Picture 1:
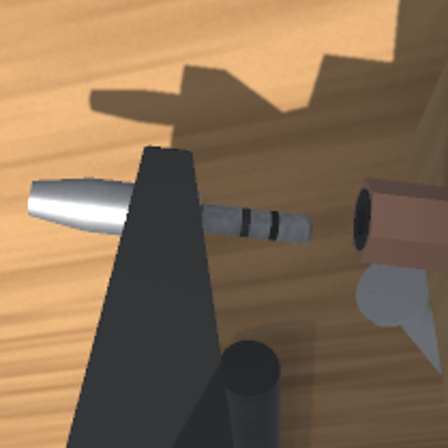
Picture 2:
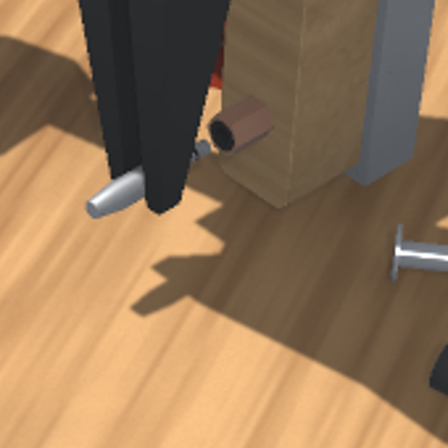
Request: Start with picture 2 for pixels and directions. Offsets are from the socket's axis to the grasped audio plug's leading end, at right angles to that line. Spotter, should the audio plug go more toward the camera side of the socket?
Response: No

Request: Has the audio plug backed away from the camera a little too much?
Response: No

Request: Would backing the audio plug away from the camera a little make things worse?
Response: No
